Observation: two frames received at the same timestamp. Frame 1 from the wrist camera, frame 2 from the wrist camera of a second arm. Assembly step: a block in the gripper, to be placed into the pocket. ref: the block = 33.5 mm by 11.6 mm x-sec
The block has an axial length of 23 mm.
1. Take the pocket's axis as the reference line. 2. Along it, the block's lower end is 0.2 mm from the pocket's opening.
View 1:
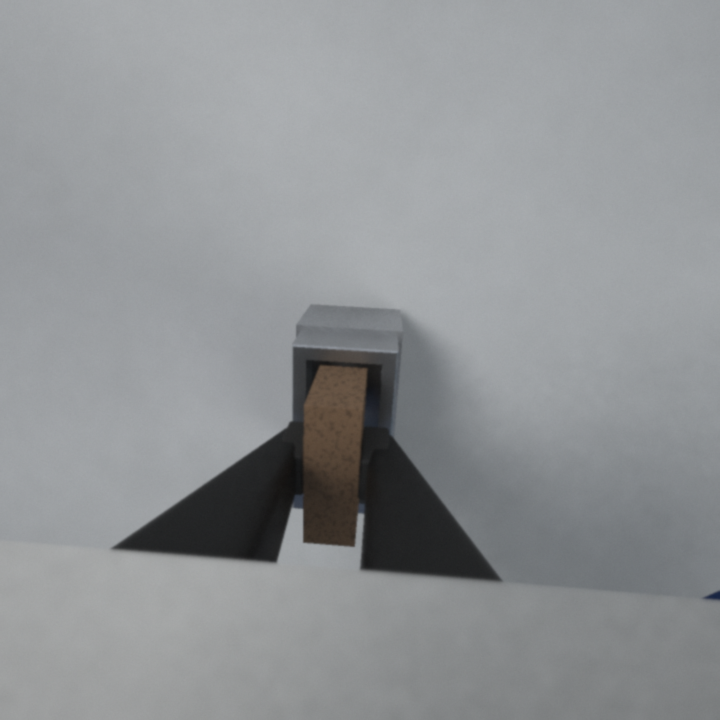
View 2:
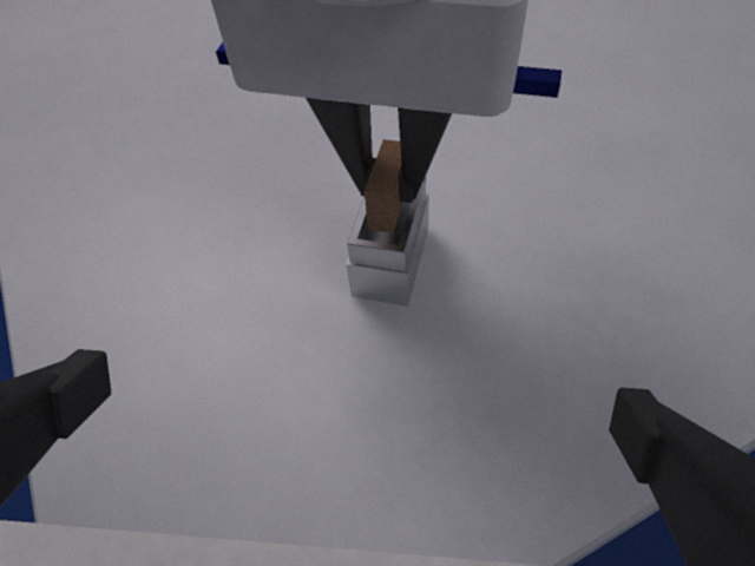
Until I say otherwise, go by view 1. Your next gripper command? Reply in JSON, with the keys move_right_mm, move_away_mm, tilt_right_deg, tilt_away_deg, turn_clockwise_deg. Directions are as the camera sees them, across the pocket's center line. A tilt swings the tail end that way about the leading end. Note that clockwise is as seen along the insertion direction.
{"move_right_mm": 0.4, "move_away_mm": 2.4, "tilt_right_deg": 0, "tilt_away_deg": 0, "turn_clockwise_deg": 0}

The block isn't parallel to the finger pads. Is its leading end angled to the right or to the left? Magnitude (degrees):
0°

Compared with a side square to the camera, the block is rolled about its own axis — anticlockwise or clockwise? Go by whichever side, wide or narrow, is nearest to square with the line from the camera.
Anticlockwise
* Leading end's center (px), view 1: [341, 428]
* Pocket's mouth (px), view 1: [341, 436]
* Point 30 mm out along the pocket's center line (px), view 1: [327, 511]
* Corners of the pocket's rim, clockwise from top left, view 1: [306, 359], [382, 364], [372, 504], [304, 499]
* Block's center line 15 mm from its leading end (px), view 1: [335, 459]
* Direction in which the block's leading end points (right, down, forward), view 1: [0.06, -0.34, 0.94]
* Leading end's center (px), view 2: [389, 204]
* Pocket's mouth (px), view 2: [388, 208]
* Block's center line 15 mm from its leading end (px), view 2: [387, 180]
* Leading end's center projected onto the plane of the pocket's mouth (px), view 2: [389, 204]
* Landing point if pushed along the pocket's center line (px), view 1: [341, 427]
